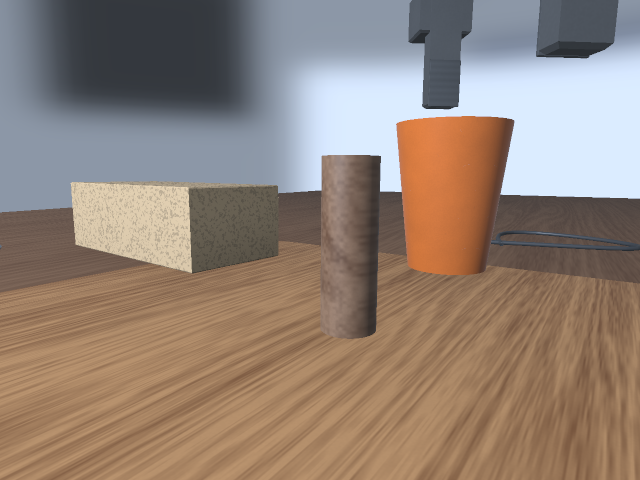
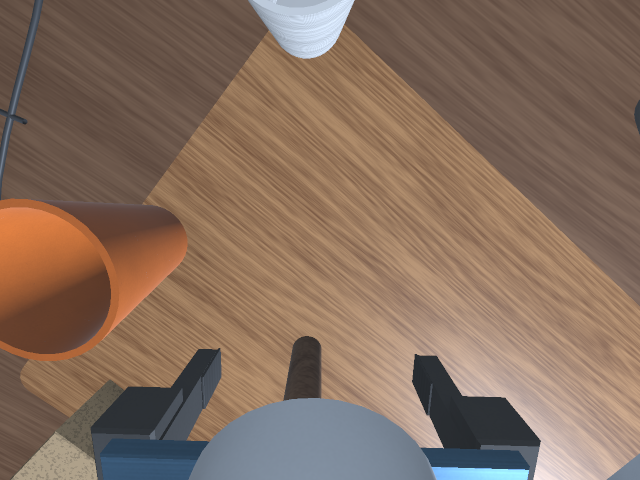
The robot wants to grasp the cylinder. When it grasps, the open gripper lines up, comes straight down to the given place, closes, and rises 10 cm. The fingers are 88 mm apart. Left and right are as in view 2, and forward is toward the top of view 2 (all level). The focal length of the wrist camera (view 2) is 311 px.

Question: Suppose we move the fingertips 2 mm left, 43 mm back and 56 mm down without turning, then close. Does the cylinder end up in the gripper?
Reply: Yes.

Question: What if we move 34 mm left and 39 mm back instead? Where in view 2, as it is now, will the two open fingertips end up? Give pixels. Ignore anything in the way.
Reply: (155, 433) and (337, 439)

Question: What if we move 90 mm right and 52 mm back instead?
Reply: (410, 458) and (590, 464)

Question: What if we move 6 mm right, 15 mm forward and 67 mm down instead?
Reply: (260, 283) and (394, 286)
